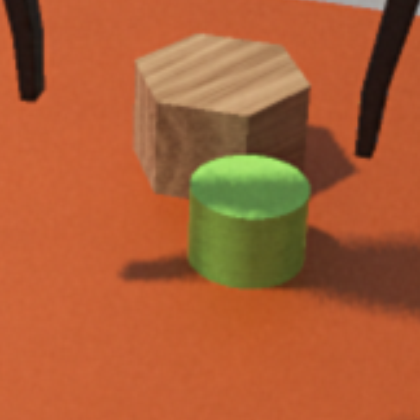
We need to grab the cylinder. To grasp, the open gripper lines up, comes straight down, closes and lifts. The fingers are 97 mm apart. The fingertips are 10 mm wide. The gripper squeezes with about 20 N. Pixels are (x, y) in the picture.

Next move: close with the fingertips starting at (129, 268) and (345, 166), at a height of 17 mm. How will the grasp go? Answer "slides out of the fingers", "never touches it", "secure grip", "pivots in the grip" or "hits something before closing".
secure grip
